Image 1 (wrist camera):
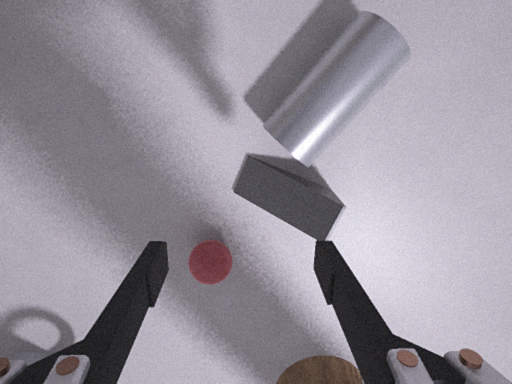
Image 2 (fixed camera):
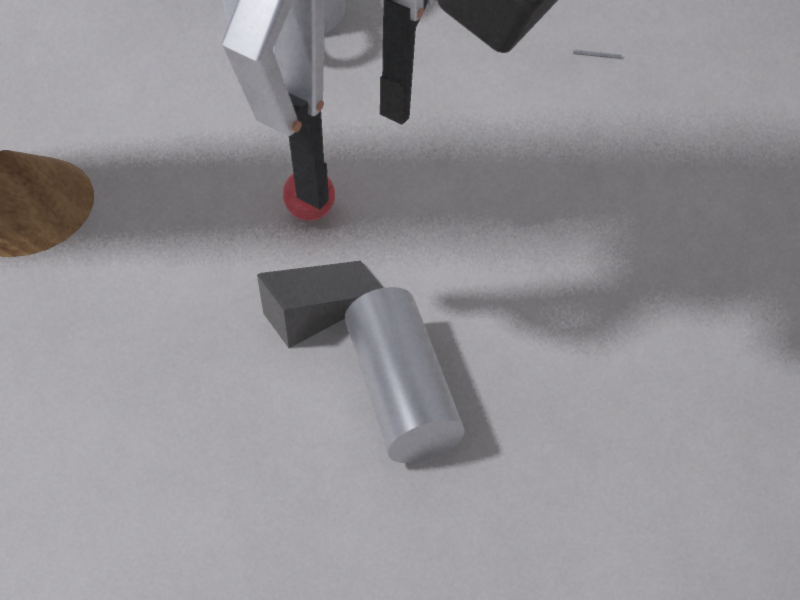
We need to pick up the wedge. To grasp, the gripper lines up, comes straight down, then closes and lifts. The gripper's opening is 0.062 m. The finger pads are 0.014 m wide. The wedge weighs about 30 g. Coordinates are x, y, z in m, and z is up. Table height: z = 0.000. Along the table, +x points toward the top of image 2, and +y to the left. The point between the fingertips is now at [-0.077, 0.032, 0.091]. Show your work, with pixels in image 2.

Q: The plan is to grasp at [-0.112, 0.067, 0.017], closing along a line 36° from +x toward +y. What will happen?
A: Open fingertips: [258, 265] and [321, 342]
Their height above the table: 0.017 m
Way in: clear.
The fingers overlap it by 0.017 m from their tips.
Width at the pads: 0.027 m
Once gripped, the pads press on it head-on.
Weight: about 30 g
Center of mass: [311, 298], 0.013 m horizontally from the middle of where it's gripped
The pads can hold that.
Answer: It's held firmly, and lifts cleanly.
